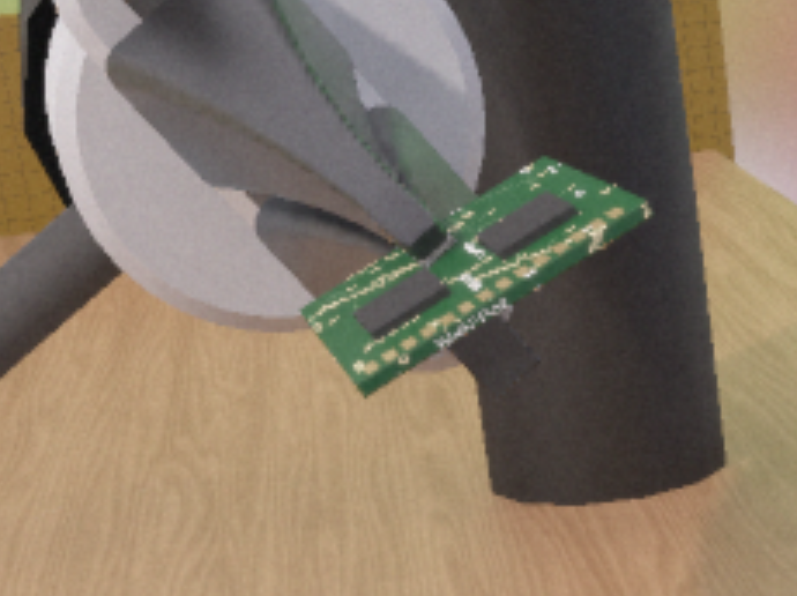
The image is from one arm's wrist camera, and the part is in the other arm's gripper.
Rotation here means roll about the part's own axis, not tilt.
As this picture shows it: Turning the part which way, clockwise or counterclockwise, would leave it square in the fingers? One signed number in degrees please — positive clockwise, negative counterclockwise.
-10

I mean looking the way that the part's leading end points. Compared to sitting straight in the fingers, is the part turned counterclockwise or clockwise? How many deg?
10° counterclockwise

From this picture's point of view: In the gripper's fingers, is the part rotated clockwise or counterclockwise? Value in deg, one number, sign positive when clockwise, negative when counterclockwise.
+10

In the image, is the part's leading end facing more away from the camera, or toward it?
Toward
